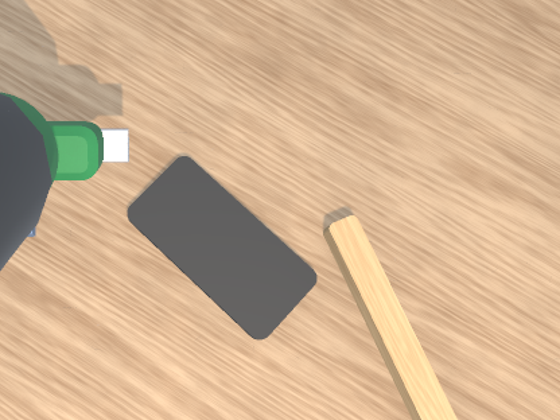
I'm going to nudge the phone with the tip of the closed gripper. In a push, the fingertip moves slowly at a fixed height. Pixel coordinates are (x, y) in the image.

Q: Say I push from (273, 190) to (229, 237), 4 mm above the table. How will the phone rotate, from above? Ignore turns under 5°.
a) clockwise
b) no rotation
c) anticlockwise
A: b
